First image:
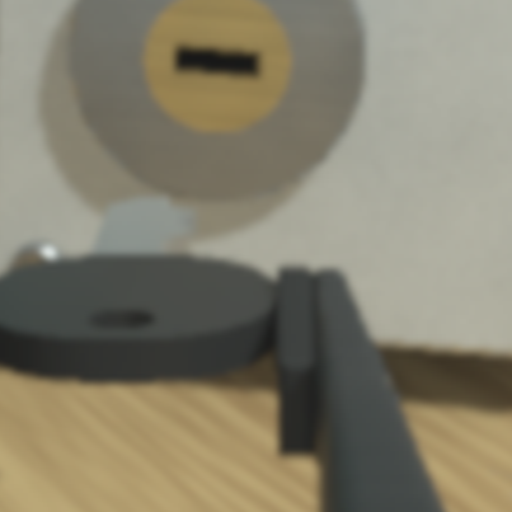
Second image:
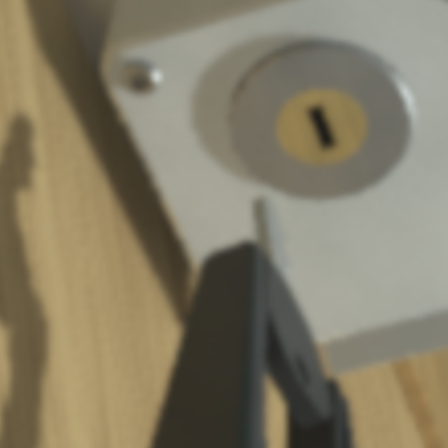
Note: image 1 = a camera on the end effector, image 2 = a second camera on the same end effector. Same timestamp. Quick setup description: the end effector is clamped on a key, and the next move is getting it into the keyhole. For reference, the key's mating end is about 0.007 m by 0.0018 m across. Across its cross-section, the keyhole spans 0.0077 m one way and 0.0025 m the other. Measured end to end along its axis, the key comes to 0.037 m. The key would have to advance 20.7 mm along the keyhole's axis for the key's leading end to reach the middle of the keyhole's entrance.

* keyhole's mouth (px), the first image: (217, 61)
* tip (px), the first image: (156, 207)
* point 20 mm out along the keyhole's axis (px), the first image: (210, 125)
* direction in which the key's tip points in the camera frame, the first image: [0.00, -0.31, 0.95]
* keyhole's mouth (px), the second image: (321, 127)
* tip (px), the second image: (267, 205)
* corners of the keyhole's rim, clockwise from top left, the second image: (305, 108), (321, 103), (338, 146), (321, 150)
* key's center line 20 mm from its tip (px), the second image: (280, 299)
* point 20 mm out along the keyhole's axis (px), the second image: (325, 210)
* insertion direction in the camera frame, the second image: [-0.03, -0.54, 0.84]
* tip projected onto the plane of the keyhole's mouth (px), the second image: (268, 119)
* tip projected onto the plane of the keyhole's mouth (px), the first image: (170, 131)
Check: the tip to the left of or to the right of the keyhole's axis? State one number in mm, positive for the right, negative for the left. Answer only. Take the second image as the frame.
-8
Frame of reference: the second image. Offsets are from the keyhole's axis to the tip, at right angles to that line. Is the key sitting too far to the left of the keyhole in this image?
Yes
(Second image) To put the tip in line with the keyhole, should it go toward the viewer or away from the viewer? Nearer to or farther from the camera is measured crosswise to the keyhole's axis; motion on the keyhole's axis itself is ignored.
away
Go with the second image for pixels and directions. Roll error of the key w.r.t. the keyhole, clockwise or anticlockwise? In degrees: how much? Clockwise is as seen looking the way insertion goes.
5 deg anticlockwise
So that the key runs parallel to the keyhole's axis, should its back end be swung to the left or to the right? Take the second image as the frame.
left
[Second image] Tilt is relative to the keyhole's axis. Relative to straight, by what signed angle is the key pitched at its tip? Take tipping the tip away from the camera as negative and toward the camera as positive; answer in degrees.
-2°
